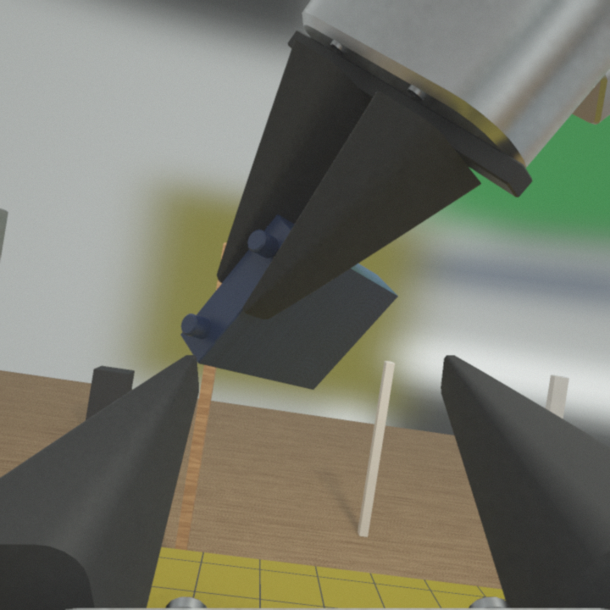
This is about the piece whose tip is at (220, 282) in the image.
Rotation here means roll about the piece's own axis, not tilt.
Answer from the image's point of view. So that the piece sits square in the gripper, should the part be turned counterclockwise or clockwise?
counterclockwise
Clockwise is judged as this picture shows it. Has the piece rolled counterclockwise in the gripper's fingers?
no
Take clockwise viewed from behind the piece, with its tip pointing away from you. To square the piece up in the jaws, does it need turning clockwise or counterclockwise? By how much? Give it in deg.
2° clockwise
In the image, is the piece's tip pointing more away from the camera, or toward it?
toward
